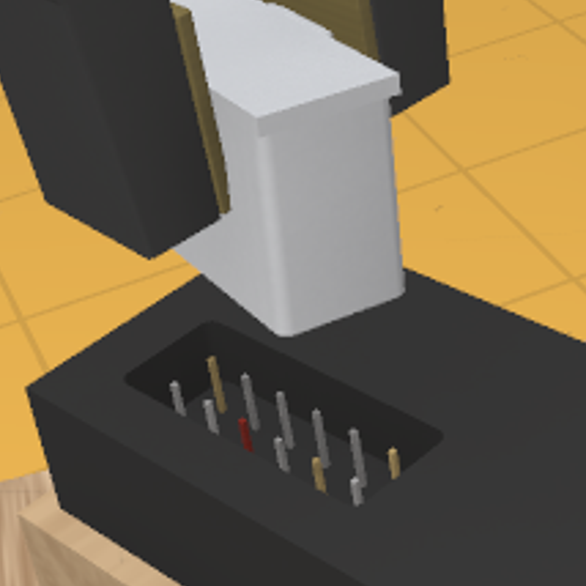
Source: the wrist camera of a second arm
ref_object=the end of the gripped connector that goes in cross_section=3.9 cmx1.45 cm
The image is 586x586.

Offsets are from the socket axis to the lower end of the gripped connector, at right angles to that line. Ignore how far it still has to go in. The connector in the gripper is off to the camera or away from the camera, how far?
To the camera, 2.9 mm.
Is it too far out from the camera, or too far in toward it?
Too far in toward the camera, 2.9 mm.
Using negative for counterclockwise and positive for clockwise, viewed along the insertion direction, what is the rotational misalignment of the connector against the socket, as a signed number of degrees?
+14°
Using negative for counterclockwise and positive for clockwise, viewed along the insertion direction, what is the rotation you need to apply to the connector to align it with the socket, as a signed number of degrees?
-14°
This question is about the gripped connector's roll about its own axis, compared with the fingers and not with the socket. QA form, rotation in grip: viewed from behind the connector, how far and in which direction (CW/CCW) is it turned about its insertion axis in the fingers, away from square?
10° CW
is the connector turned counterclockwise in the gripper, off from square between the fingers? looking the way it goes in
no
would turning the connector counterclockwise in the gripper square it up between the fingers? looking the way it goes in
yes
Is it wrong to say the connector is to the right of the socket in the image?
No
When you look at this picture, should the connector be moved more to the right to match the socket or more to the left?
left
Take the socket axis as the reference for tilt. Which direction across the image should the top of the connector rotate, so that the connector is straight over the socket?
Left
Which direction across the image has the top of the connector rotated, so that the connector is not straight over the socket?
Right
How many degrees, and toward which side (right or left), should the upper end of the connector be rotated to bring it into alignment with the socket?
4° to the left
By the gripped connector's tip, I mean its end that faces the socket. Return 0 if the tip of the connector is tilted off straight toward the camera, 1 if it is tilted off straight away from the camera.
0
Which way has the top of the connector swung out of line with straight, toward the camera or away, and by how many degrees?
Away from the camera, 5°
